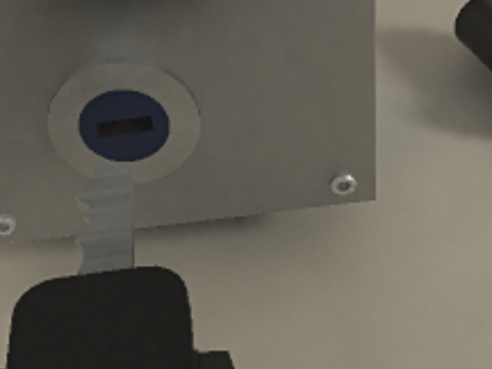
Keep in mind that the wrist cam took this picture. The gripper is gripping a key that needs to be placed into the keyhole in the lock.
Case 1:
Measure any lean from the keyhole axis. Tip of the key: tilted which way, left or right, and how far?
2° to the left
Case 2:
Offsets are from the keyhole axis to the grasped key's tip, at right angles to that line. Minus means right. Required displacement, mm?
-3 mm
